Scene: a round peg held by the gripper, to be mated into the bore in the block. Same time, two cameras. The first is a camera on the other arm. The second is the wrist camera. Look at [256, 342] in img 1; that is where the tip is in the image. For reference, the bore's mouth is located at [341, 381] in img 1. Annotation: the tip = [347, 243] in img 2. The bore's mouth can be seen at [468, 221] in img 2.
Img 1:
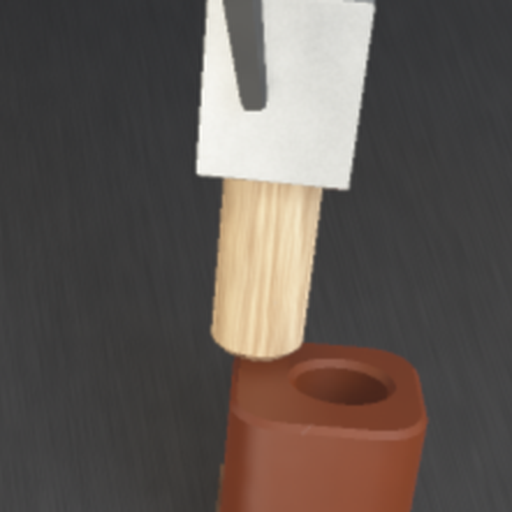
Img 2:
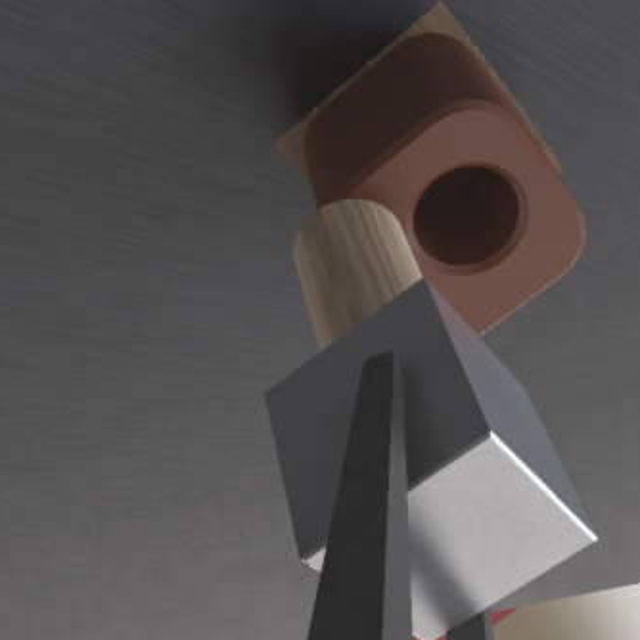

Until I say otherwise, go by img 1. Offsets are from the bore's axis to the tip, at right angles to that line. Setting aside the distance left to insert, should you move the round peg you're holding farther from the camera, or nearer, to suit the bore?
Nearer
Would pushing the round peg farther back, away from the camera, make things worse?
Yes
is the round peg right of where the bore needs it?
no
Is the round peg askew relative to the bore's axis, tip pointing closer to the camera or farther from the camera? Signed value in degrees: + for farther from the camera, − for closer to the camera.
4
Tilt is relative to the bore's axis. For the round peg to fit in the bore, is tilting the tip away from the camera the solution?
No
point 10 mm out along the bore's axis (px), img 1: [347, 340]
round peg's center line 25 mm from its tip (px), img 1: [266, 243]
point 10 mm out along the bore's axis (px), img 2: [479, 246]
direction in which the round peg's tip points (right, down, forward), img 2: [-0.25, -0.69, 0.68]
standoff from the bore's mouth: 1.9 mm
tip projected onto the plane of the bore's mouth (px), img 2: [346, 238]
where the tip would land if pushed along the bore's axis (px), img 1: [255, 349]
